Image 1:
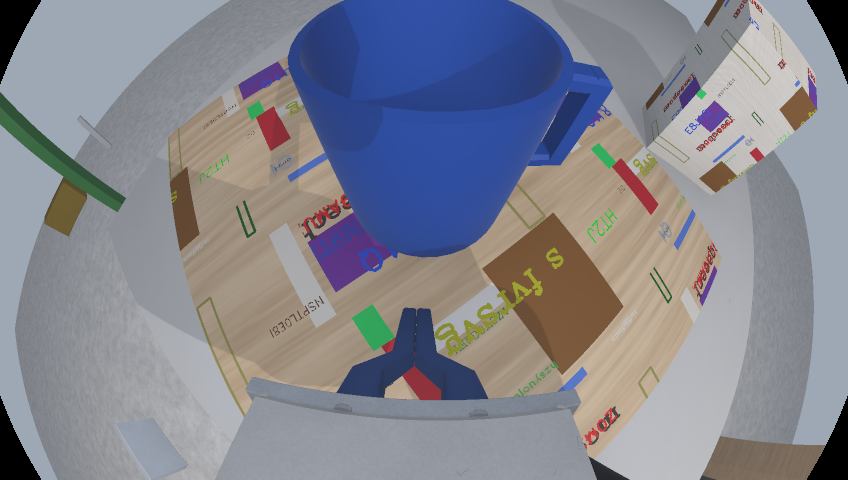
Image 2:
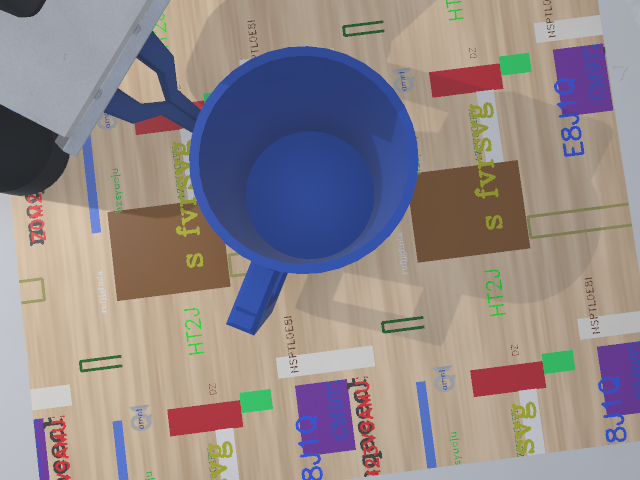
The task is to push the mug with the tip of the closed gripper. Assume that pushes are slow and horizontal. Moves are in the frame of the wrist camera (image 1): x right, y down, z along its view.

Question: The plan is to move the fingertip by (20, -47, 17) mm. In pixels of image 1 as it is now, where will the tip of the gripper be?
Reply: (460, 209)

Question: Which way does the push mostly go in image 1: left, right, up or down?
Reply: up

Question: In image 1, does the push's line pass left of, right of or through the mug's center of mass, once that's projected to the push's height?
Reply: Right of it

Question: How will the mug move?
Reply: It slides, and turns counterclockwise by about 10° (seen from above).

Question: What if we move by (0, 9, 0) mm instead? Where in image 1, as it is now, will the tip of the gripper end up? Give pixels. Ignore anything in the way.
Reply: (416, 337)

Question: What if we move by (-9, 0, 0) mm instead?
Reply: (394, 317)
